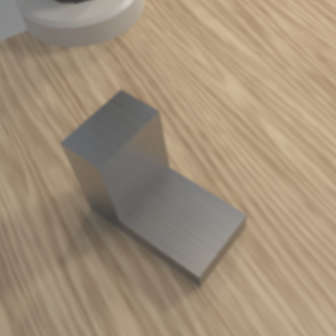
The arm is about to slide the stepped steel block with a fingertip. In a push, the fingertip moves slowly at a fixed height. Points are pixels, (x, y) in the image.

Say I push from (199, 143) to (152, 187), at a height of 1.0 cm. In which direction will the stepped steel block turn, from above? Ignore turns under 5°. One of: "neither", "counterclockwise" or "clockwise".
neither
